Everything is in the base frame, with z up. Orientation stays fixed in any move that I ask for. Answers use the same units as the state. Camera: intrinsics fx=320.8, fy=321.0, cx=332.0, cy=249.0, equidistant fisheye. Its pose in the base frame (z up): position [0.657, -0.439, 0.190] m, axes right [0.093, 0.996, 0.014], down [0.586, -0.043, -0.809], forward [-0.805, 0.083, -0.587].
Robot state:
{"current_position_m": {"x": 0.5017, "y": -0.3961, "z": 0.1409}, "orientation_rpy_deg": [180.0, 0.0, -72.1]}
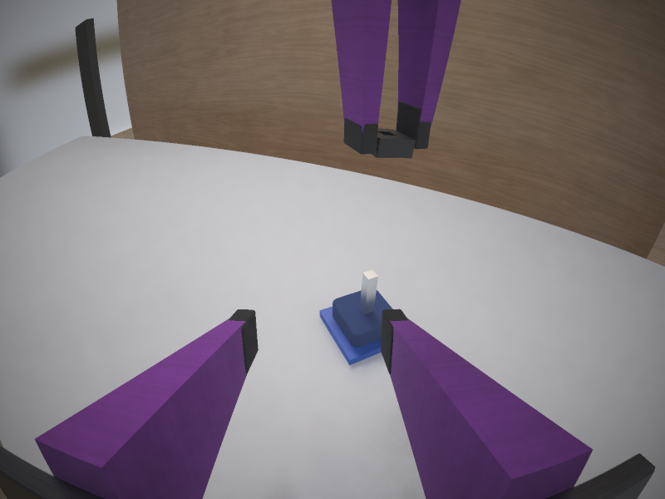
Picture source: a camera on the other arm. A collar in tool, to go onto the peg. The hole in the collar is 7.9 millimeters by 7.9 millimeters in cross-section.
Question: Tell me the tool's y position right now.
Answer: -0.3961 m
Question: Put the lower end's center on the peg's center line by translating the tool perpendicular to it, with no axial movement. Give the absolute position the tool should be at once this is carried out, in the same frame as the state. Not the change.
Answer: {"x": 0.5026, "y": -0.3968, "z": 0.1409}
